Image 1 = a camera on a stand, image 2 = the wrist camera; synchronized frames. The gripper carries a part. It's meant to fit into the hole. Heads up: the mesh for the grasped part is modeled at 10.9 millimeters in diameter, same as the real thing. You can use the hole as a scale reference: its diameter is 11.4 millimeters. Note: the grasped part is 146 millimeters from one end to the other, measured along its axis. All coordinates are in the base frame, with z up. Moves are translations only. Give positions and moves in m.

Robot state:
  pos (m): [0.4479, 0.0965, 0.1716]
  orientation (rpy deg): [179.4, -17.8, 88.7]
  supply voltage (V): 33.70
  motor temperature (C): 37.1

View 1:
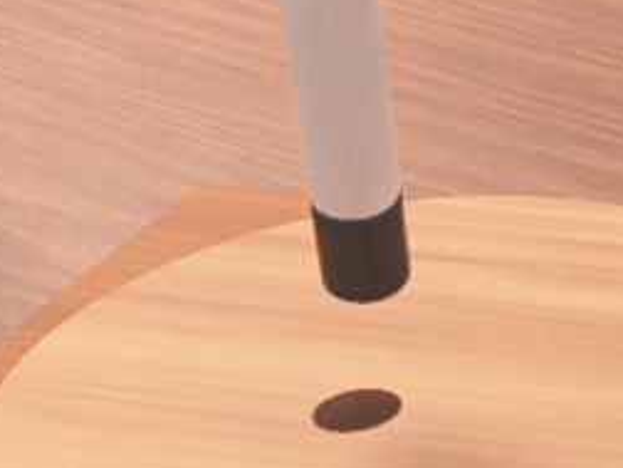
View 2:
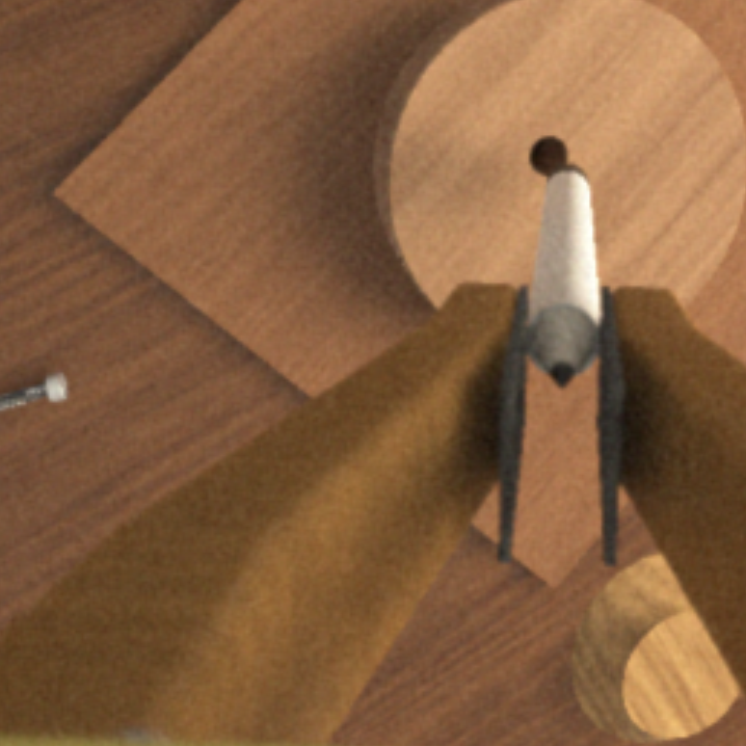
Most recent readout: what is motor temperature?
37.1 C

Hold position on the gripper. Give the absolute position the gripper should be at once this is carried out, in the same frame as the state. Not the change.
[0.4479, 0.0965, 0.1716]
